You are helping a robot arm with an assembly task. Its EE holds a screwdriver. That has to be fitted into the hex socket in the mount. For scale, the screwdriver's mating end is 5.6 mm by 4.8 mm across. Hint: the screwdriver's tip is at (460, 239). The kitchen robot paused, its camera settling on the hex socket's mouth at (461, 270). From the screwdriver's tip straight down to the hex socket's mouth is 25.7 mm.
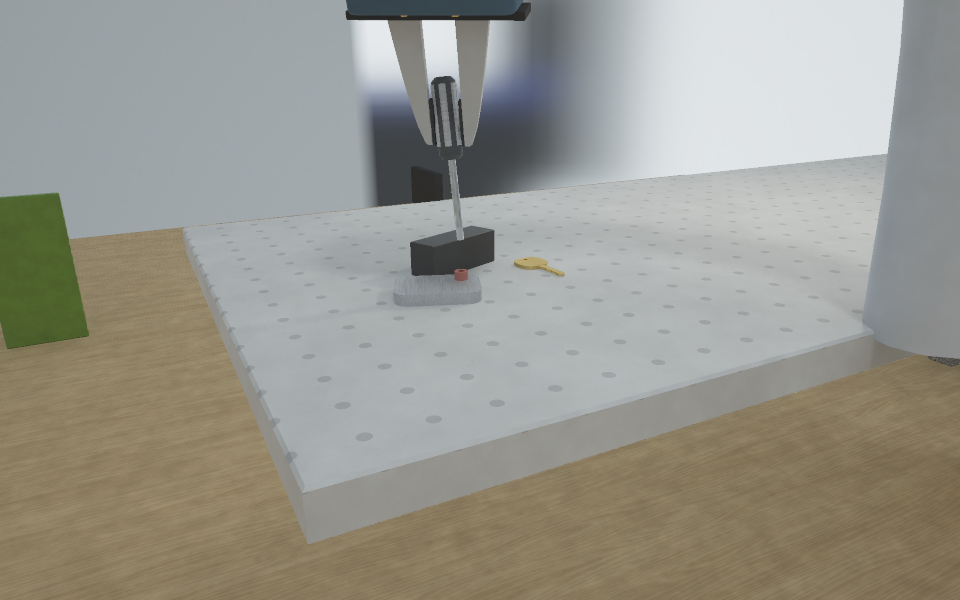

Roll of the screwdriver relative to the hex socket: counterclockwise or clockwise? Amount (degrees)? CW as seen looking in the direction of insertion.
Can't tell exactly from this view: probably between 70° clockwise and 6° clockwise. A closer look or another angle would help.

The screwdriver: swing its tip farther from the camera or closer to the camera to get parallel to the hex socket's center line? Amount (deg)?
Farther, 4°

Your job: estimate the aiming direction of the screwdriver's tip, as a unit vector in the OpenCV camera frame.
[0.10, 0.96, 0.26]

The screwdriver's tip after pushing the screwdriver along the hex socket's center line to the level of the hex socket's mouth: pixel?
(461, 271)
